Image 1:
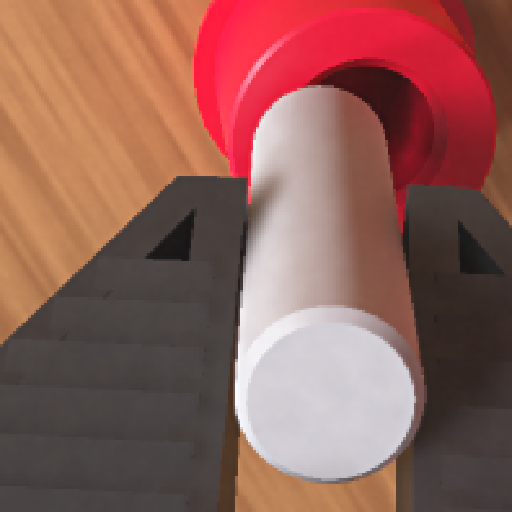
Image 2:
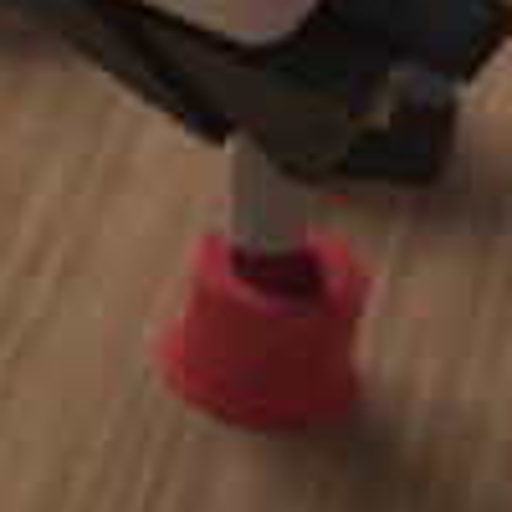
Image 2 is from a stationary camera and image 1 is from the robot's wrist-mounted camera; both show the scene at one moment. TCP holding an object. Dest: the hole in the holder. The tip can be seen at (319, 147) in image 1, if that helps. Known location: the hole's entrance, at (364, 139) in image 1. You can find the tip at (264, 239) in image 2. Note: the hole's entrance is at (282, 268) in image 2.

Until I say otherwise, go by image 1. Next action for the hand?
Swing the object's rear end 5.5 degrees to the right and 5.5 degrees further from the camera, pivoting on its tip. Move the object 4.0 mm to the right and 1.9 mm further from the camera. Then push it straight in.

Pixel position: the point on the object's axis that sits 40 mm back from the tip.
(329, 381)

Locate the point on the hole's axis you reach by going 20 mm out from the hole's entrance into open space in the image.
(408, 246)

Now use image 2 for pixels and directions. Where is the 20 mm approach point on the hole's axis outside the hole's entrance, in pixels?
(309, 152)

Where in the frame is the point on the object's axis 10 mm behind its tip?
(273, 177)

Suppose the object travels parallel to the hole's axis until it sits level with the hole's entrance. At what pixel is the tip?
(261, 252)

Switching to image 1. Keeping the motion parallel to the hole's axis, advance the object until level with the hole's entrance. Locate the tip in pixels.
(316, 136)
